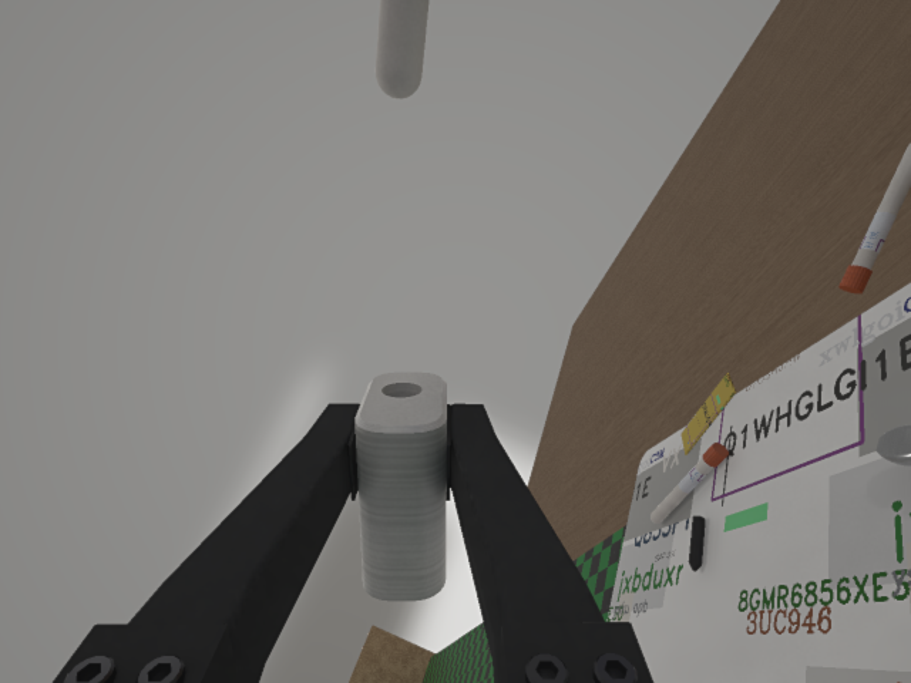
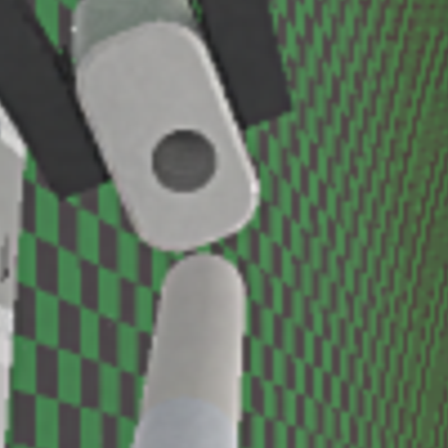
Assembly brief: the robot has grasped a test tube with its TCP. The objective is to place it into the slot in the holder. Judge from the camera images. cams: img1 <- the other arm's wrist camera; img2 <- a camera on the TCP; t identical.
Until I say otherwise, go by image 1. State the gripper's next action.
Tilt the test tube's tail end 6 degrees left and 3 degrees away from the camera, pivoting on its leading end. Move the test tube 4.9 mm away from the camera. Then slide it straight in.
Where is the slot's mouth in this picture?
[402, 389]
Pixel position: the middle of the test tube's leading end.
[396, 98]
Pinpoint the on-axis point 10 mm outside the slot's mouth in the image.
[401, 352]
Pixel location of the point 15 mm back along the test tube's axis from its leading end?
[403, 17]
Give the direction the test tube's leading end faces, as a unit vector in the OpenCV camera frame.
[-0.13, 0.94, 0.32]
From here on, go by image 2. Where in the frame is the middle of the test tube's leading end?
[205, 280]
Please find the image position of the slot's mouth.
[184, 161]
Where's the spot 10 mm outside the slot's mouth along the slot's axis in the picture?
[189, 179]
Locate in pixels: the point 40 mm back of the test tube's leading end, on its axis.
[188, 422]
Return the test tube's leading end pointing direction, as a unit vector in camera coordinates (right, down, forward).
[-0.05, -0.36, 0.93]
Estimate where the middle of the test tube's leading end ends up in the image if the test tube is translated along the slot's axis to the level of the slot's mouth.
[169, 134]
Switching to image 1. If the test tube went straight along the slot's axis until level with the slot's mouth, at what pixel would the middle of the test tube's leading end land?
[402, 397]
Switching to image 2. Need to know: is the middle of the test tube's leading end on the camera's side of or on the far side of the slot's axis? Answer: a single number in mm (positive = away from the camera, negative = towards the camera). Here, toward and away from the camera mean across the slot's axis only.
-4.8
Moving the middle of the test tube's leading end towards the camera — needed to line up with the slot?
no
